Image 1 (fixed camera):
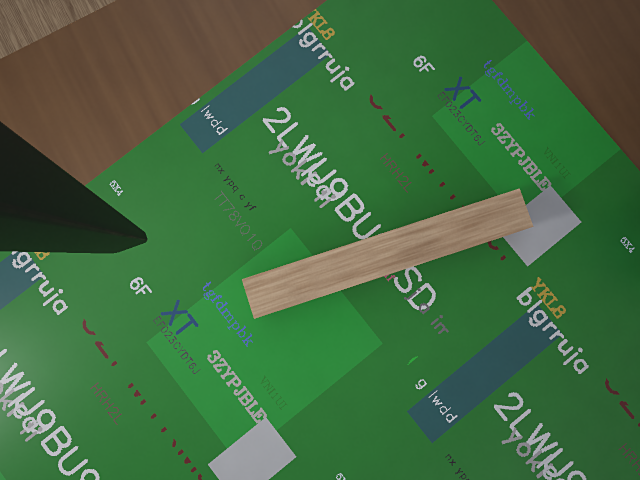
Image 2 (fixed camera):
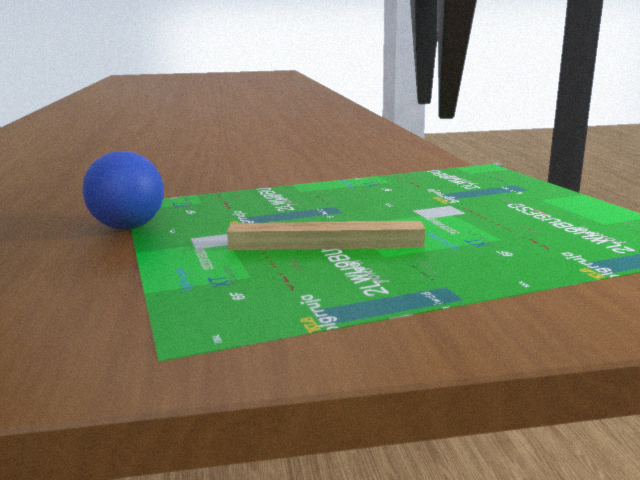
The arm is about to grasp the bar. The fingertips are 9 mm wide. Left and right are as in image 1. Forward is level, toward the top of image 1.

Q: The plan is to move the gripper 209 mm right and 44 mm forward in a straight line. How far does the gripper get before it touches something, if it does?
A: All the way
